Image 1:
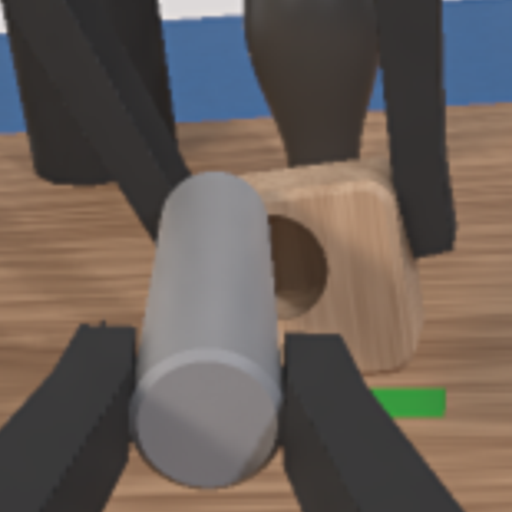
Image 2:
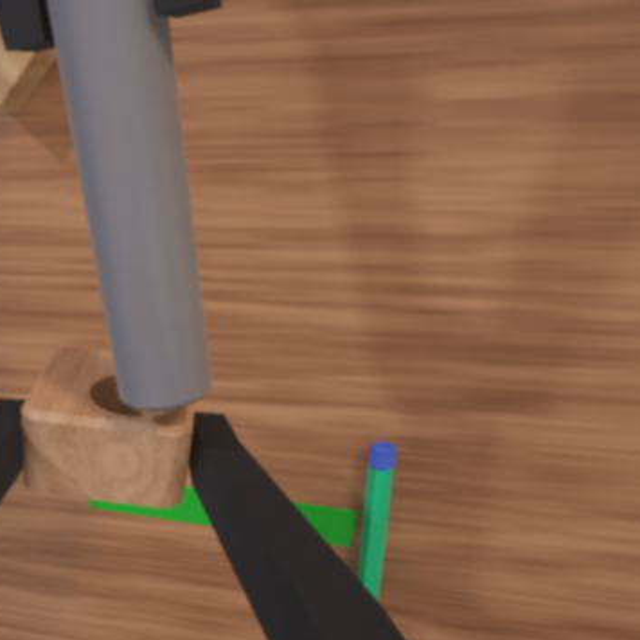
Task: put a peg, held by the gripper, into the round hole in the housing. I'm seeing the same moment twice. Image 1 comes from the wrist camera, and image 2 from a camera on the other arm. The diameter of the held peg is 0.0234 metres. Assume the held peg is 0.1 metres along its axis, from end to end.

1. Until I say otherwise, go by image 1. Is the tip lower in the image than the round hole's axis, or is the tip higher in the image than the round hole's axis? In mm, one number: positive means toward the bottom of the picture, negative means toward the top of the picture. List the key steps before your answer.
Tip at (214, 222), round hole at (273, 268)
Gap along the axis ≈ 8.7 mm
Pushed straight in, it lands at (224, 211)
Its miss has a component of 53.4 px toward the top of the picture
Scale that way ≈ 4.24 px/mm
Offset = 53.4 / 4.24 = 12.6 mm
Answer: -12.6
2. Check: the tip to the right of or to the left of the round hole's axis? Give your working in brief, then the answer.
Tip at (214, 222), round hole at (273, 268)
Gap along the axis ≈ 8.7 mm
Pushed straight in, it lands at (224, 211)
Its miss has a component of 48.9 px to the left
Scale that way ≈ 4.29 px/mm
Offset = 48.9 / 4.29 = 11.4 mm
Answer: left
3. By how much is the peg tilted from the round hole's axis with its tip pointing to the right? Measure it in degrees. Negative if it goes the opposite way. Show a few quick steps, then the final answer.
Tip at (214, 222)
50 mm back along its center line: (211, 303)
If it were straight, that would be at (146, 295)
The difference has a component of 63.1 px to the right
At about 5.25 px/mm, that's 63.1 / 5.25 = 12.0 mm
Its tail end leans asin(12.0 / 50) = 14° that way, so its tip points to the left
Answer: -14
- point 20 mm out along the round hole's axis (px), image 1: (253, 297)
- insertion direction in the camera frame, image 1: [0.24, -0.38, 0.89]
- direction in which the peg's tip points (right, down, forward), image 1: [0.00, -0.41, 0.91]
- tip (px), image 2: (166, 393)
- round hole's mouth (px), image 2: (135, 394)
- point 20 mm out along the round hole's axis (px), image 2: (140, 326)
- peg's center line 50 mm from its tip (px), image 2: (134, 185)
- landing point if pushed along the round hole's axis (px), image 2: (163, 423)
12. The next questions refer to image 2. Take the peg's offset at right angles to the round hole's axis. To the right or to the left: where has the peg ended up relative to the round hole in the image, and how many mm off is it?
To the right, 8.0 mm
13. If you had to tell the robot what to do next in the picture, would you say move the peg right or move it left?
I'd say move it left.
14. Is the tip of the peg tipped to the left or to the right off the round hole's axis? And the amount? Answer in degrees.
right, 13°
